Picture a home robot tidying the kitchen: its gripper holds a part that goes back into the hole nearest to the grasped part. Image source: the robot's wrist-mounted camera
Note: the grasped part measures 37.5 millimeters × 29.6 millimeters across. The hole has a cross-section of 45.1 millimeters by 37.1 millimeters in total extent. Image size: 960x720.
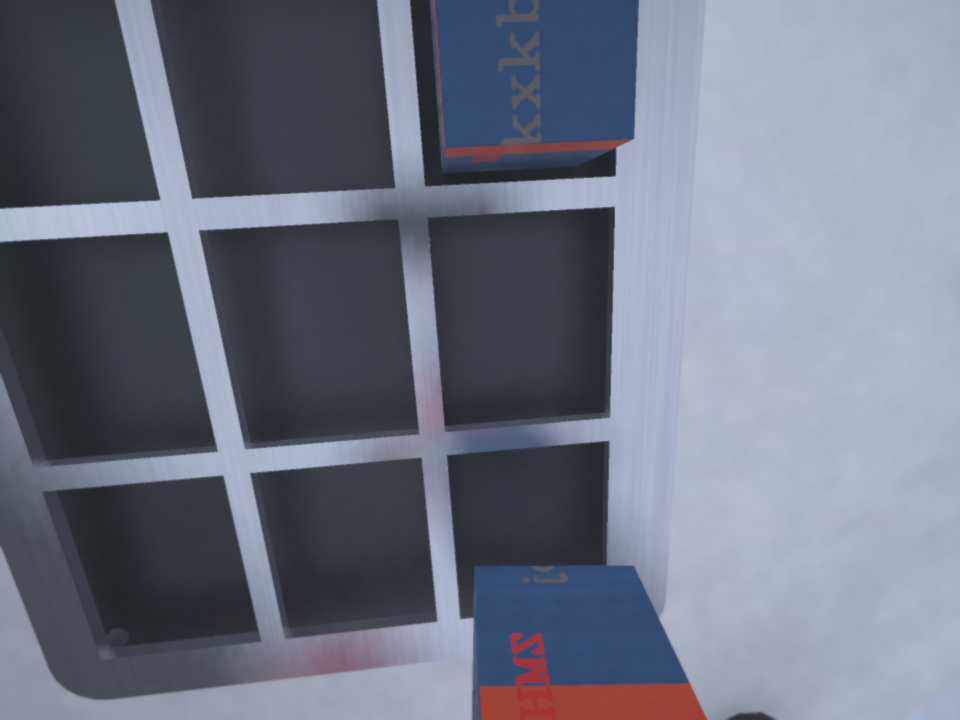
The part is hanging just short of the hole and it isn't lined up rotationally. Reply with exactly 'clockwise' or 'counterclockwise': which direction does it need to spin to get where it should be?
counterclockwise
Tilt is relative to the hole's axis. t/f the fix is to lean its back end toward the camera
true
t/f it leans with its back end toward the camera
false
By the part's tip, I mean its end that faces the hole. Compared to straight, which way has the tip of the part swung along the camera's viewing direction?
Toward the camera
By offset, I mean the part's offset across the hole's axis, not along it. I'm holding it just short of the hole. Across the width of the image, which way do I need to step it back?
To the right.
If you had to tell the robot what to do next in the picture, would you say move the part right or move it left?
I'd say move it right.
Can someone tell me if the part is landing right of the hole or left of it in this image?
It's landing left of it.
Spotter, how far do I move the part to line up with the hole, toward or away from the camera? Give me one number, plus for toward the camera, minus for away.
+8.3 mm
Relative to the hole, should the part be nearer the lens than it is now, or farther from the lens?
Nearer
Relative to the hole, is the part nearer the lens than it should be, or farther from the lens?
Farther
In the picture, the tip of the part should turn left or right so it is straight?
left
